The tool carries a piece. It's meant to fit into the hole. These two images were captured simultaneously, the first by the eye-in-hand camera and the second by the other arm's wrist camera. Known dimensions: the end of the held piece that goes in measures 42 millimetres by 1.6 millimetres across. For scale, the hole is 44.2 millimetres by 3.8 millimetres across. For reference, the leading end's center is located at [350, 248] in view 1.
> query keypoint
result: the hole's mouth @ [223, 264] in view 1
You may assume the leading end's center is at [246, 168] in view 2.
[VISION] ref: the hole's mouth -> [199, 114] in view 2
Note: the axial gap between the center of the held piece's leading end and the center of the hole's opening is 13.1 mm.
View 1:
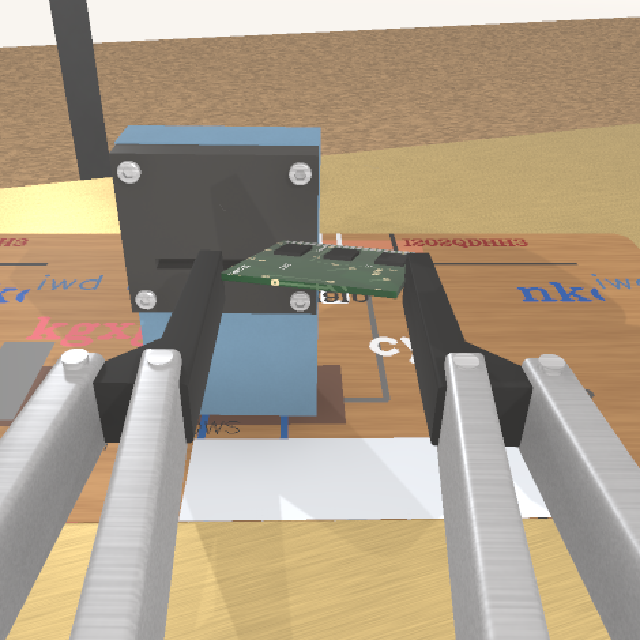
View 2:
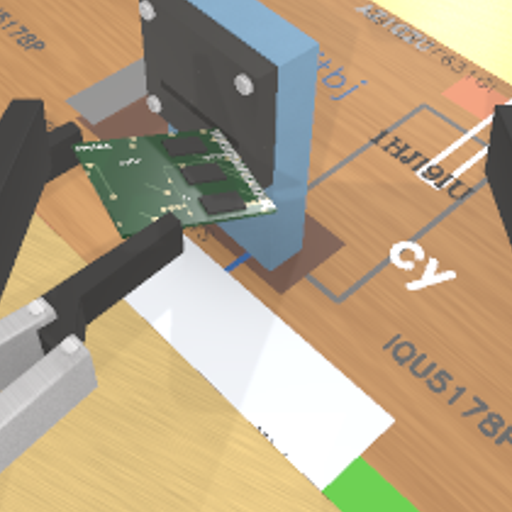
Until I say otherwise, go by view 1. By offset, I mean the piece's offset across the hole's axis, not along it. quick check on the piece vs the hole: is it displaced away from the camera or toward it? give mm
toward the camera, 16 mm

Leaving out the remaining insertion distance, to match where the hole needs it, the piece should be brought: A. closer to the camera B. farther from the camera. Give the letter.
B

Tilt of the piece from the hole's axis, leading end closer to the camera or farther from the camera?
Farther

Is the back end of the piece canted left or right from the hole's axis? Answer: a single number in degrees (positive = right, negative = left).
-15.9

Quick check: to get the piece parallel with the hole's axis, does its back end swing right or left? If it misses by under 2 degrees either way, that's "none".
Right

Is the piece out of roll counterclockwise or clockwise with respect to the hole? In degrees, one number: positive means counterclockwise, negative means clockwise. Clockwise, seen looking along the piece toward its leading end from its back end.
0.0
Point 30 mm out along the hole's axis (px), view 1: [210, 312]
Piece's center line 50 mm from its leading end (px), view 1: [307, 284]
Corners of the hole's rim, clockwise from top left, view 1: [154, 258], [291, 260], [291, 270], [156, 268]
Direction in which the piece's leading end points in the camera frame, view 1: [0.25, -0.23, 0.94]
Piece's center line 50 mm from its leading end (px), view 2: [101, 188]
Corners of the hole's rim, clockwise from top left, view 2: [161, 79], [239, 143], [239, 150], [161, 87]
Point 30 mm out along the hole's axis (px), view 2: [132, 152]
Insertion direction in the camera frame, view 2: [0.74, -0.48, 0.48]
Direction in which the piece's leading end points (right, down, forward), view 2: [0.85, -0.12, 0.52]
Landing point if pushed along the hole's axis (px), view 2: [275, 149]
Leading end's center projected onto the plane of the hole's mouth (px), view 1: [348, 230]
